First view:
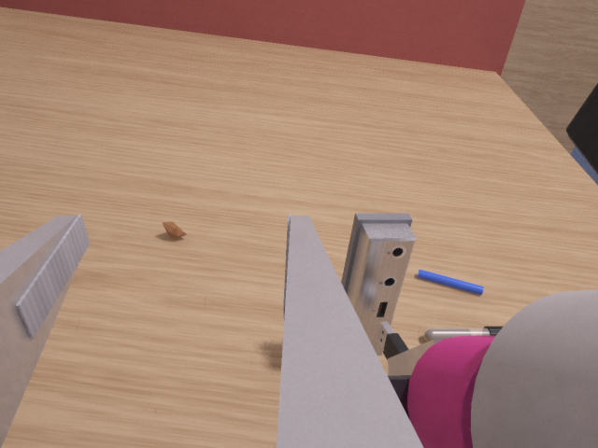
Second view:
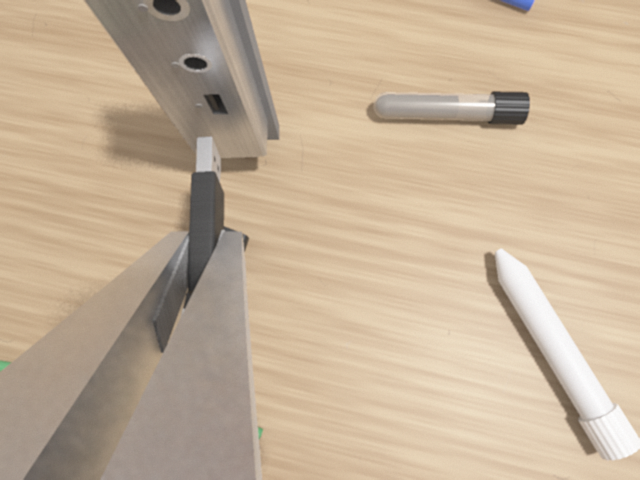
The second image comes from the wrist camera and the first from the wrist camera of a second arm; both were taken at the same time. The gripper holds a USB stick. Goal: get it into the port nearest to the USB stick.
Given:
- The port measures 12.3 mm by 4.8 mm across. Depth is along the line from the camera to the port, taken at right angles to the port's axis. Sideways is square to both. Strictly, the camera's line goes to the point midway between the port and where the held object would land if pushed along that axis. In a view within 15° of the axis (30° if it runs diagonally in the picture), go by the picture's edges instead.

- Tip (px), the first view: x=381, y=330
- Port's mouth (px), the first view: x=382, y=309
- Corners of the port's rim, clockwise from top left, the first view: x=380, y=302, x=388, y=301, x=383, y=317, x=376, y=317
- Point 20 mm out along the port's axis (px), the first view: x=393, y=334
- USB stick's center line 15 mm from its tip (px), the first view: x=392, y=346
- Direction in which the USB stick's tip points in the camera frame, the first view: [-0.24, -0.42, 0.88]
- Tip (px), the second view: x=209, y=148
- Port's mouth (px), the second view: x=216, y=104
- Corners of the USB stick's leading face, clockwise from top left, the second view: x=196, y=137, x=212, y=136, x=220, y=158, x=206, y=159
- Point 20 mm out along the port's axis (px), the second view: x=214, y=167
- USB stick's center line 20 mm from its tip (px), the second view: x=207, y=207
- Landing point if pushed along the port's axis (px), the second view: x=210, y=112
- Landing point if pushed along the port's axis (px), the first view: x=375, y=315
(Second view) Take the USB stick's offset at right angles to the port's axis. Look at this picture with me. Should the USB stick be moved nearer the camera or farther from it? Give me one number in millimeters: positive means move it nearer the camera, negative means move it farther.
+5.1 mm
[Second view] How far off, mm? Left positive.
1.7 mm
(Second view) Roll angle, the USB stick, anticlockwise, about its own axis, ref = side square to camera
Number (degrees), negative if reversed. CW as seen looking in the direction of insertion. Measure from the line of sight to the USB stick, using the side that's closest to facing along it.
13
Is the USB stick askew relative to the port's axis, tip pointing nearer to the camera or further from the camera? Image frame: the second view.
Further
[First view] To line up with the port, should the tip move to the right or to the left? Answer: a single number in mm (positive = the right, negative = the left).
4.7
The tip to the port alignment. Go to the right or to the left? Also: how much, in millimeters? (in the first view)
Right, 4.7 mm
